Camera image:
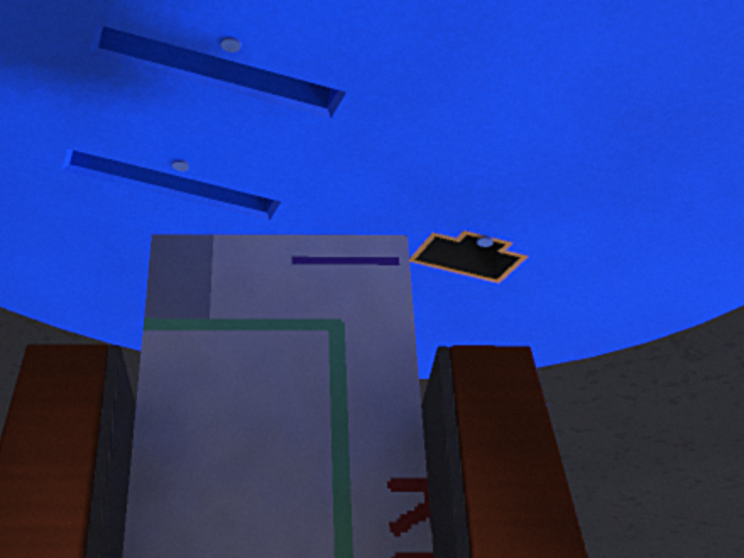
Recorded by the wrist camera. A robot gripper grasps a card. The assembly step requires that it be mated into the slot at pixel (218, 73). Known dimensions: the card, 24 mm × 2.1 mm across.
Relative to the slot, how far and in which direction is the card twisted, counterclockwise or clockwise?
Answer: It's twisted 17° counterclockwise.
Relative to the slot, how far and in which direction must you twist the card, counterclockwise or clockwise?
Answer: Twist it 17° clockwise.
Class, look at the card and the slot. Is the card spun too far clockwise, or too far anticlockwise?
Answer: anticlockwise
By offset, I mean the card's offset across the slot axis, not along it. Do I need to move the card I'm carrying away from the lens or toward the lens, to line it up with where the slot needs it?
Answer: I need to move it away from the lens.
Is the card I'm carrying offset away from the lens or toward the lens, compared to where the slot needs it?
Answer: It's offset toward the lens.
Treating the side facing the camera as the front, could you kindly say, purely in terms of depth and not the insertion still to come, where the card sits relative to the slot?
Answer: In front of it
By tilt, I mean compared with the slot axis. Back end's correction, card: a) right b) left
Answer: b
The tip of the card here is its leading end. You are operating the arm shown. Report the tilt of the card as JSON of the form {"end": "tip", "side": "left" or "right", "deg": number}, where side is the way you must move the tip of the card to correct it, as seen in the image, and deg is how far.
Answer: {"end": "tip", "side": "right", "deg": 6}
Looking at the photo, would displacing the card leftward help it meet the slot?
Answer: Yes
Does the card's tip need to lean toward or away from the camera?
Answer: It needs to lean toward the camera.
